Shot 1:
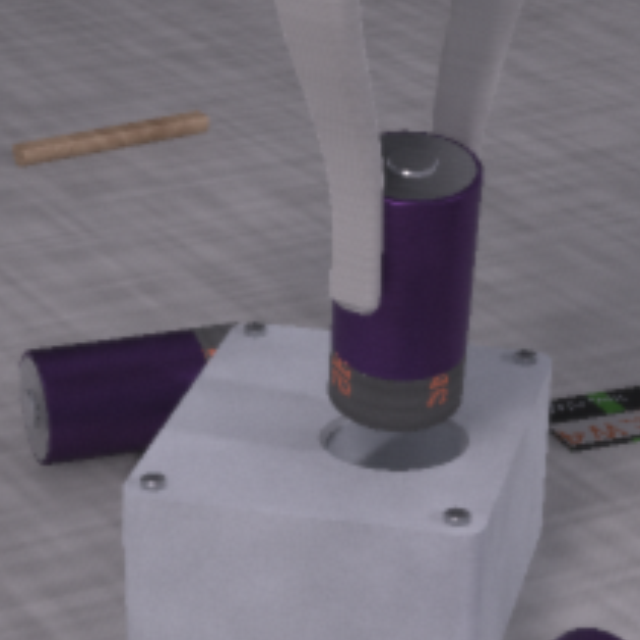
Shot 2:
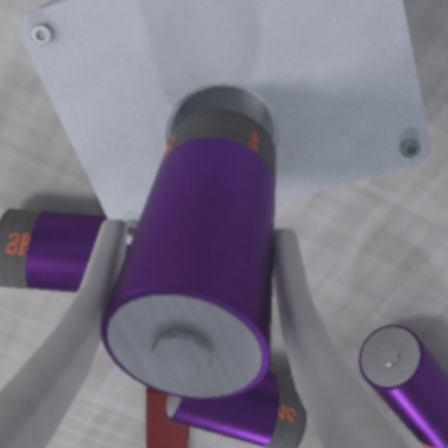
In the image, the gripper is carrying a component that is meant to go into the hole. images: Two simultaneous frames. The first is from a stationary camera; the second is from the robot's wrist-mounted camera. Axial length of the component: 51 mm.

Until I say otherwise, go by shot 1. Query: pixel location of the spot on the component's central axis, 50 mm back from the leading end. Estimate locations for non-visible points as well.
x=411, y=165
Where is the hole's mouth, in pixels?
x=394, y=438
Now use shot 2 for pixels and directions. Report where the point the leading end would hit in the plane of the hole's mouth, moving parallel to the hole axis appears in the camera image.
x=220, y=137
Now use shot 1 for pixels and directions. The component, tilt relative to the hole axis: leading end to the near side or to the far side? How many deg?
Far side, 11 deg
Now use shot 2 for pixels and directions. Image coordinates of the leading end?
x=221, y=155
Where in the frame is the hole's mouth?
x=222, y=136
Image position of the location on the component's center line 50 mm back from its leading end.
x=182, y=349
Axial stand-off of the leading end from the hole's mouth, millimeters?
9.7 mm
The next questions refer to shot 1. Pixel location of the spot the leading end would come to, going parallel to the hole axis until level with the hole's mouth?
x=393, y=439
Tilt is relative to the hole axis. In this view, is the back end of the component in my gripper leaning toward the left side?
No
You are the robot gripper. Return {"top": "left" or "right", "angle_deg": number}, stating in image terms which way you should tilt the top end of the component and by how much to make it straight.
{"top": "left", "angle_deg": 2}
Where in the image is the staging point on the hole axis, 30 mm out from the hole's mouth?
x=398, y=293
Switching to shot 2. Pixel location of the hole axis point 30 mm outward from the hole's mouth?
x=228, y=202
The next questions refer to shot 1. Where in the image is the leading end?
x=394, y=393
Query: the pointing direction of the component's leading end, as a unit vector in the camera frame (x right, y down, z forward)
[-0.03, 0.75, 0.66]
